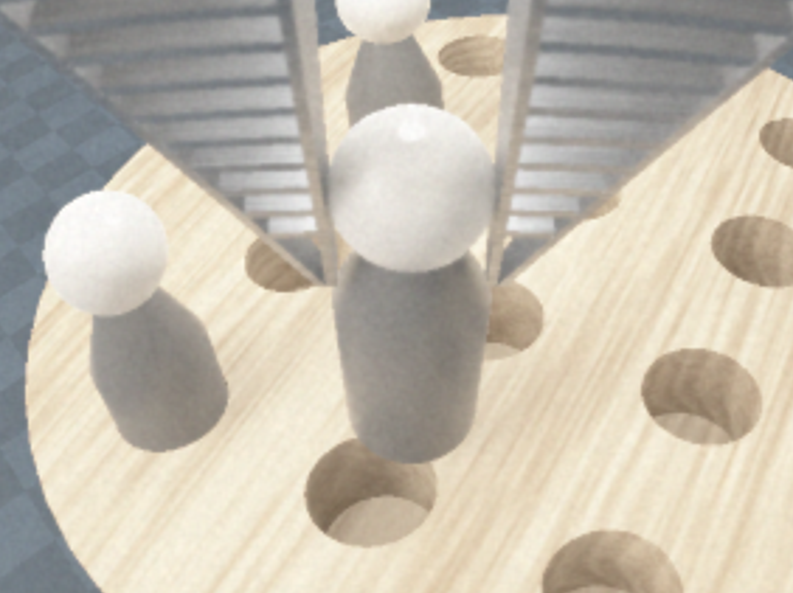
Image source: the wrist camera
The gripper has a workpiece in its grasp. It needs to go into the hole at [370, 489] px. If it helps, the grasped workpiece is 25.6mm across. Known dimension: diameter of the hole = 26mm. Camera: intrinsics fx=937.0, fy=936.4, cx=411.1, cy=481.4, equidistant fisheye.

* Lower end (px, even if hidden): (411, 405)
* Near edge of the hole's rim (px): (378, 546)
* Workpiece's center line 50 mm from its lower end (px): (411, 259)
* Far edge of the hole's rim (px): (362, 435)
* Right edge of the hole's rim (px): (436, 478)
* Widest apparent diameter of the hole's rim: 134 px
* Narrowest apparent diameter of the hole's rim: 111 px
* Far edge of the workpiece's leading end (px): (402, 351)
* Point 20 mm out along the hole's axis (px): (357, 426)
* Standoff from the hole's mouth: 5.1 mm
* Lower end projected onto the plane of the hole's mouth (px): (413, 420)
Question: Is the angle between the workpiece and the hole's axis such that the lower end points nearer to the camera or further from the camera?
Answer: Further
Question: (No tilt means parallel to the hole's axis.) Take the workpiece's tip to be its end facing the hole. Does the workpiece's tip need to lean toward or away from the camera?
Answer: It needs to lean toward the camera.
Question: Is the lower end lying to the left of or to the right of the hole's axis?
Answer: Right
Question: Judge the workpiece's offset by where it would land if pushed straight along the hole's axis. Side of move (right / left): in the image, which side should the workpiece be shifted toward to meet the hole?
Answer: Left
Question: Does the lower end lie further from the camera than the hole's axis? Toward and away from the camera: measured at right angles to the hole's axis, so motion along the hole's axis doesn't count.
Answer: Yes
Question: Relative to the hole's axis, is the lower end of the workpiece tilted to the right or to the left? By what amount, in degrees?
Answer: Left, 3°
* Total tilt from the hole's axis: 13°
